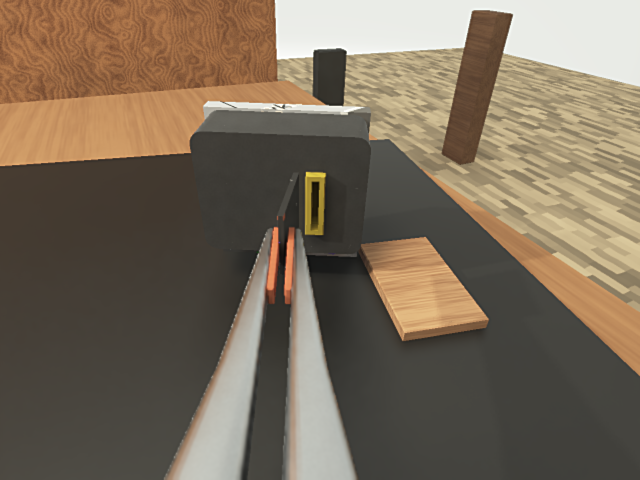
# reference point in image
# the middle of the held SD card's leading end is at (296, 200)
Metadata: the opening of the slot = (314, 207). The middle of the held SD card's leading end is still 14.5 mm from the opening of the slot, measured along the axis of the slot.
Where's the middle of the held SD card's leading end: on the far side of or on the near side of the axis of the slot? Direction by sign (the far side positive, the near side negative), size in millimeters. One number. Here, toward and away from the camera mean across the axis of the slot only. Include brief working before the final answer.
Leading end at (296, 200), slot at (314, 207)
Gap along the axis ≈ 14.5 mm
Pushed straight in, it lands at (299, 183)
Its miss has a component of 21.6 px to the near side
Scale that way ≈ 2.03 px/mm
Offset = 21.6 / 2.03 = 10.6 mm
=> -10.6
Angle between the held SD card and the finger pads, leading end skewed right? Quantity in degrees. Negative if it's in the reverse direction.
8
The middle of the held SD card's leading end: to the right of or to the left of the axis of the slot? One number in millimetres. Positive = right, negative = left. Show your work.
Leading end at (296, 200), slot at (314, 207)
Gap along the axis ≈ 14.5 mm
Pushed straight in, it lands at (299, 183)
Its miss has a component of 18.4 px left
Scale that way ≈ 2.3 px/mm
Offset = 18.4 / 2.3 = 8.0 mm
=> -8.0
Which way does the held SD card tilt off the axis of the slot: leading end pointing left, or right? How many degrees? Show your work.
Leading end at (296, 200)
30 mm back along its center line: (282, 243)
If it were straight, that would be at (288, 244)
The difference has a component of 6.5 px left
At about 3.0 px/mm, that's 6.5 / 3.0 = 2.2 mm
Its tail end leans asin(2.2 / 30) = 4° that way, so its leading end points right
=> 4 deg right
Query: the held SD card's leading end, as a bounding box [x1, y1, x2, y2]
[293, 172, 299, 225]
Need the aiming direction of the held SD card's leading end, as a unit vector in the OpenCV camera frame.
[0.11, -0.56, 0.82]
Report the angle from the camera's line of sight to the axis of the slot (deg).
30
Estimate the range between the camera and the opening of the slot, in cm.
17.7 cm
